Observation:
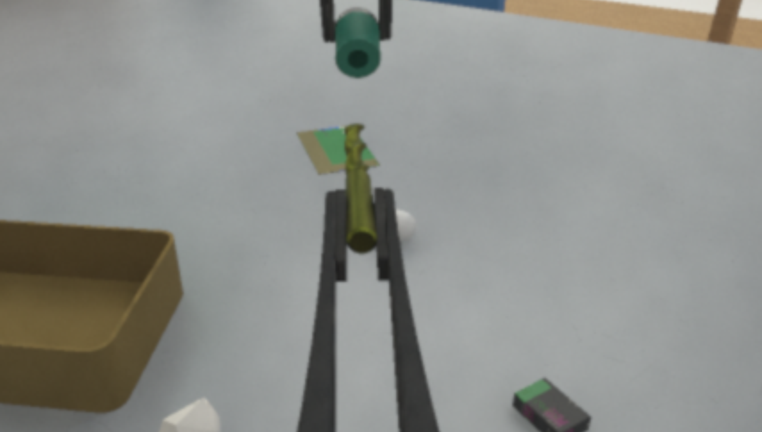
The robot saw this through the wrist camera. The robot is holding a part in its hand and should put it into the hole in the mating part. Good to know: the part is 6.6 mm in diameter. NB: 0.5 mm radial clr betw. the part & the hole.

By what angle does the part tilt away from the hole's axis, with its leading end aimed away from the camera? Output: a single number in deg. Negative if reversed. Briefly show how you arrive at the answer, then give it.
If it were straight, the part would be seen about 37° from end-on
It's seen about 19° from end-on
Its tail end leans 37 - 19 = 18° toward the camera, so its leading end points away from the camera
Answer: +18
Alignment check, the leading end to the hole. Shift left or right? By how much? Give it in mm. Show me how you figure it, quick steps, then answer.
Leading end at [354, 128], hole at [358, 59]
Gap along the axis ≈ 40.0 mm
Pushed straight in, it lands at [352, 58]
Its miss has a component of 5.5 px left
Scale that way ≈ 2.87 px/mm
Offset = 5.5 / 2.87 = 1.9 mm
Answer: Right, 1.9 mm
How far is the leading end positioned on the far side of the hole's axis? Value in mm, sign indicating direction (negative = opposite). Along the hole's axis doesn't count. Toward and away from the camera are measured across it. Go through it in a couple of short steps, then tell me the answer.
Leading end at [354, 128], hole at [358, 59]
Gap along the axis ≈ 40.0 mm
Pushed straight in, it lands at [352, 58]
Its miss has a component of 0.5 px toward the camera
Scale that way ≈ 2.52 px/mm
Offset = 0.5 / 2.52 = 0.2 mm
Answer: -0.2
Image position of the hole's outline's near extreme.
[357, 49]
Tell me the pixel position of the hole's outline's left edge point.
[347, 59]
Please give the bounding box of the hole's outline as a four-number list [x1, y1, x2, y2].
[347, 49, 368, 68]
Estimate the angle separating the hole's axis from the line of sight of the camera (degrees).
31°
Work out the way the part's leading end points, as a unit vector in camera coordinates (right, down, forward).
[-0.01, -0.44, 0.90]
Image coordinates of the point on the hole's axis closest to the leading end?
[360, 128]
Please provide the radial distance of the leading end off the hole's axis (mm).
1.9 mm
